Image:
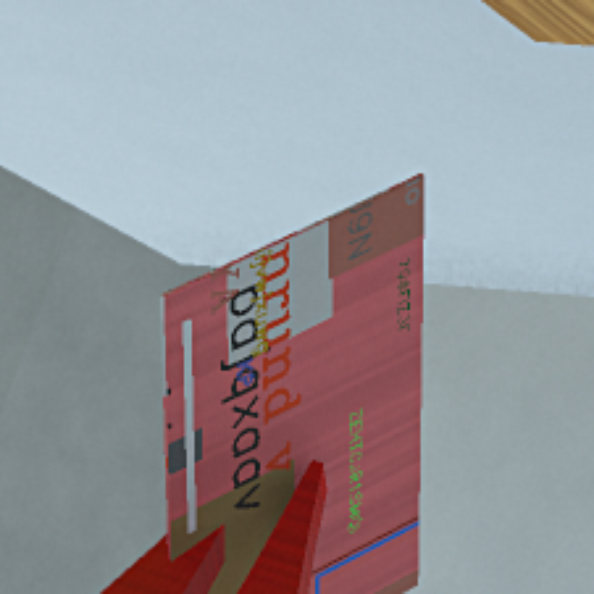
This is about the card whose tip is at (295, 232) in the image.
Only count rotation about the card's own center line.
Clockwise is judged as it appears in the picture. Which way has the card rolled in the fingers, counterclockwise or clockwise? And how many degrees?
clockwise, 25.3°

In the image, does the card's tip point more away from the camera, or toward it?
toward
